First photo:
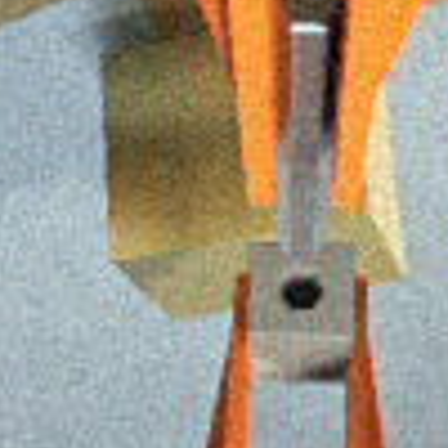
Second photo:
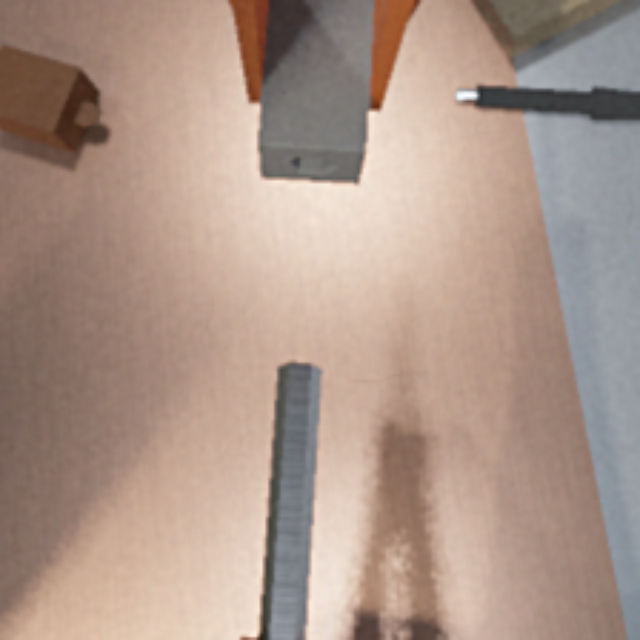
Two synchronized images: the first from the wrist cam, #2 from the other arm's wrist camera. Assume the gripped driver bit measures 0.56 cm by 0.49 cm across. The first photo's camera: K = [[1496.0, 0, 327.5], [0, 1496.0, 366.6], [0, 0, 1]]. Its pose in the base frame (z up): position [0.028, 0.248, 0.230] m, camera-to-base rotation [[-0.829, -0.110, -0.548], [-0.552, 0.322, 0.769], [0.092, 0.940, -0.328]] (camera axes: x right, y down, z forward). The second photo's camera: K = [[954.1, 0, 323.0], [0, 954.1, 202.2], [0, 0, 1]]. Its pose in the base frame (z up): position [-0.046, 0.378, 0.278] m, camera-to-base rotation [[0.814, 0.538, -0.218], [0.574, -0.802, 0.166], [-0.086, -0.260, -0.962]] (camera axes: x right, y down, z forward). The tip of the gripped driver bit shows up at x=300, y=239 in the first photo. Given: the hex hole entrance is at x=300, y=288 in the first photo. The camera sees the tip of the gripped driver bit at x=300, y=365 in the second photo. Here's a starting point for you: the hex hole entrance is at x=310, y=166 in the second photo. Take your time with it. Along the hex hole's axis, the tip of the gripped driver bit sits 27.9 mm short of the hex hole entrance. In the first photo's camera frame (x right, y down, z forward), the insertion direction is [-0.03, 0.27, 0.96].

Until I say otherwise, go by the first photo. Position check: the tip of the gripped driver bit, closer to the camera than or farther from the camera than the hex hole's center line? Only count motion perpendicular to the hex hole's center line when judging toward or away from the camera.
closer
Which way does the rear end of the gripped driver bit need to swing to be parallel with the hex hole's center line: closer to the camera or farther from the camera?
farther
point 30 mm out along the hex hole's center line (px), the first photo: x=303, y=206
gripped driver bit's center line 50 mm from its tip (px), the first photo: x=308, y=53
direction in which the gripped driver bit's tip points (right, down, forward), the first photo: [-0.03, 0.23, 0.97]
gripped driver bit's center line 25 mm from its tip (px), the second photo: x=286, y=580
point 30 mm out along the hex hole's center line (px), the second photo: x=297, y=385
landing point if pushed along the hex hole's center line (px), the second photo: x=313, y=157
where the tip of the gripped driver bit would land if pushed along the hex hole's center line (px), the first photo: x=298, y=311
